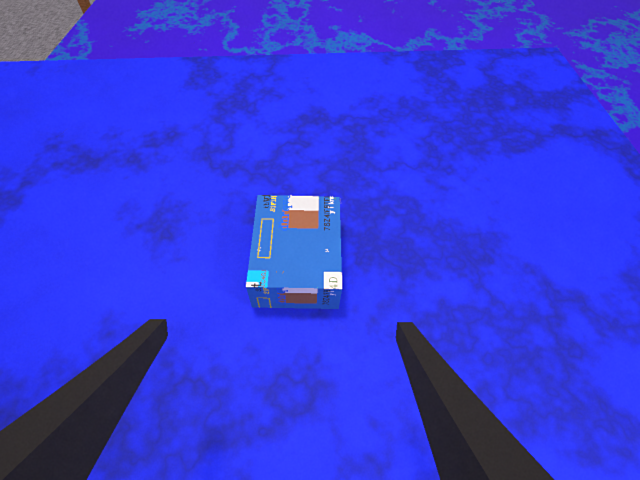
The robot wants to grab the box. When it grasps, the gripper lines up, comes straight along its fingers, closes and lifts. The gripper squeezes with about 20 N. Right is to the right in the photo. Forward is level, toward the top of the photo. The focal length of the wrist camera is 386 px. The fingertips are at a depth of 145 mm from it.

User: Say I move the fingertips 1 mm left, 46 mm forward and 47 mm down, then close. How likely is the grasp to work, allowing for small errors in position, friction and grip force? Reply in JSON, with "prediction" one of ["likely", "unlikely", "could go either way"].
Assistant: {"prediction": "unlikely"}

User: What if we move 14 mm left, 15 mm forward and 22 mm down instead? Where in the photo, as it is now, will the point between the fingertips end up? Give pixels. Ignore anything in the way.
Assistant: [254, 312]

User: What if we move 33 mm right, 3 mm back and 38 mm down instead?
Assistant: [358, 365]
